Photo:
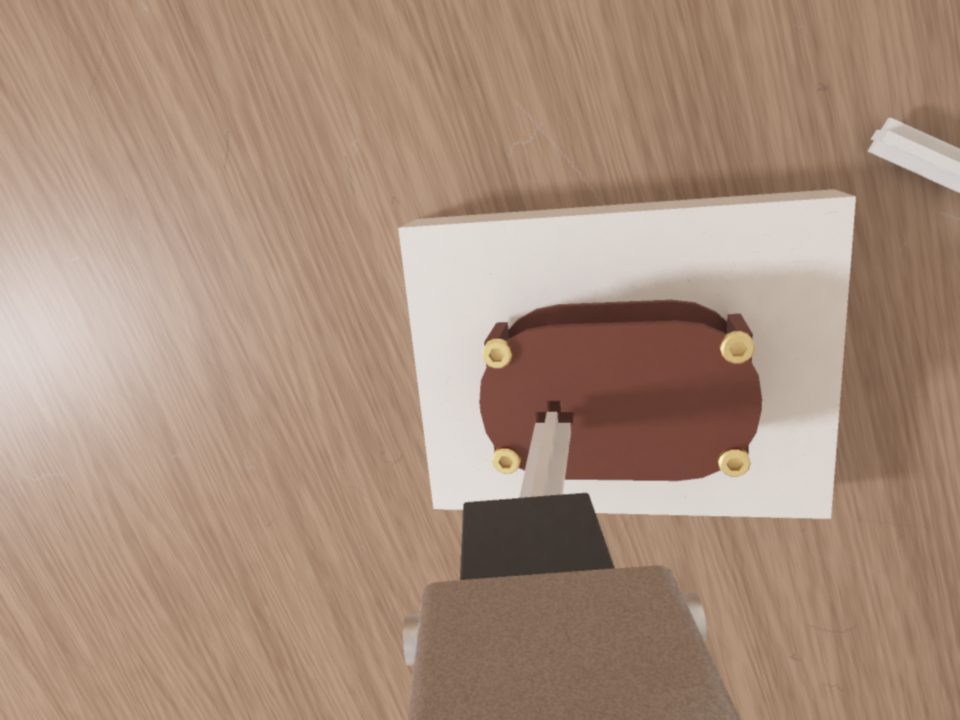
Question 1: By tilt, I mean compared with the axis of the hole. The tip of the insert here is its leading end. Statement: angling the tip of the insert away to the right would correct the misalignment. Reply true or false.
true
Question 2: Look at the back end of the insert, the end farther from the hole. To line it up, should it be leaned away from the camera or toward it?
Toward it
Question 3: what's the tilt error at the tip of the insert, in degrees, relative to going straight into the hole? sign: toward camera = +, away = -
+7.6°
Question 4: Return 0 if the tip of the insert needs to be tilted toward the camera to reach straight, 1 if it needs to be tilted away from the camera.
1
